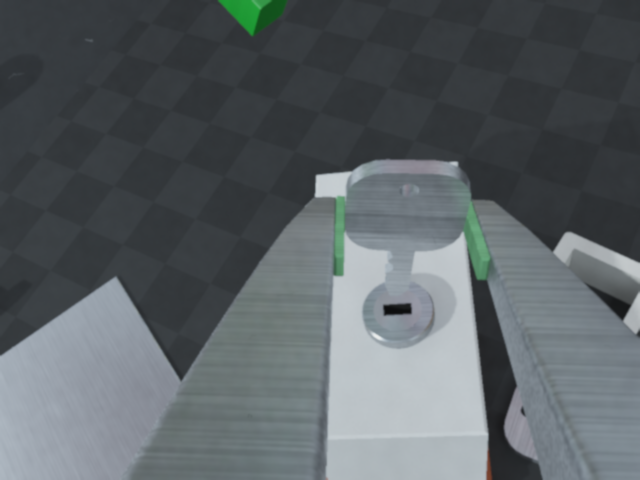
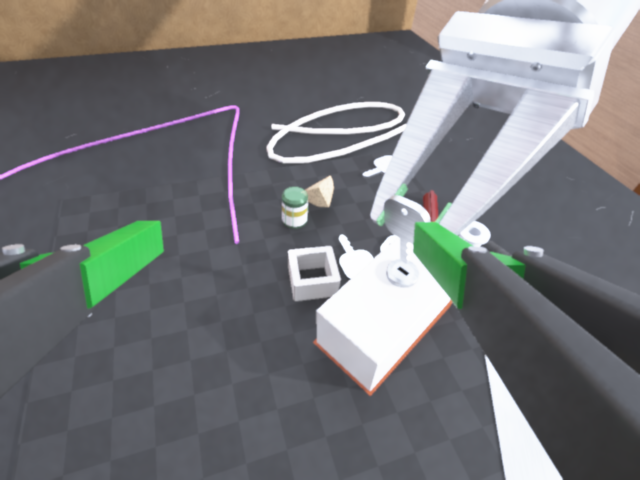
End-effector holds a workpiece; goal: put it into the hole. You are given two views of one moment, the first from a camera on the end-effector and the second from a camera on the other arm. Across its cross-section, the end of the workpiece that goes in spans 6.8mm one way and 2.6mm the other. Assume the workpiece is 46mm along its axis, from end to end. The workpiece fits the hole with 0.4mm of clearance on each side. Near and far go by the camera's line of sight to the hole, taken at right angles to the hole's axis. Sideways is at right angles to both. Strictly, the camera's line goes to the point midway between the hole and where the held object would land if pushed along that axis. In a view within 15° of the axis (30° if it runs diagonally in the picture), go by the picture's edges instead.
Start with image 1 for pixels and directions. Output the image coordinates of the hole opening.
(397, 309)
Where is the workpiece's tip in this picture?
(393, 291)
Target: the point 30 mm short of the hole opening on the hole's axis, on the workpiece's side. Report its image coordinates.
(385, 246)
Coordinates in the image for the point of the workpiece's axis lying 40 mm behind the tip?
(408, 185)
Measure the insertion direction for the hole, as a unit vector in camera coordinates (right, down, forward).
[0.18, 0.57, 0.80]
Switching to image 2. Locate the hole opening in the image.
(403, 271)
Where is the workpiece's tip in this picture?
(405, 262)
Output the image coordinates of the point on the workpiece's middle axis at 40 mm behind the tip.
(406, 210)
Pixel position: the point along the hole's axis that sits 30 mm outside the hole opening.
(412, 239)
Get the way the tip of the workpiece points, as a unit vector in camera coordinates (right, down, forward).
[0.15, 0.69, 0.71]
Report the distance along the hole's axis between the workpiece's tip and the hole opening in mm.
9.2 mm
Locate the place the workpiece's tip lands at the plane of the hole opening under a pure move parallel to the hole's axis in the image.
(403, 271)
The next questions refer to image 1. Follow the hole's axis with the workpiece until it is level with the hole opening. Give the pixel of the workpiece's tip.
(397, 309)
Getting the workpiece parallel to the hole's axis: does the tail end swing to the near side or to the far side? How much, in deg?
Near side, 1.3°
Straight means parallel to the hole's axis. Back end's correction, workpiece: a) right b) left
b
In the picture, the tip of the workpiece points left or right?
left
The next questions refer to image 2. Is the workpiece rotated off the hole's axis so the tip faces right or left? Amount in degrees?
Right, 10.1°
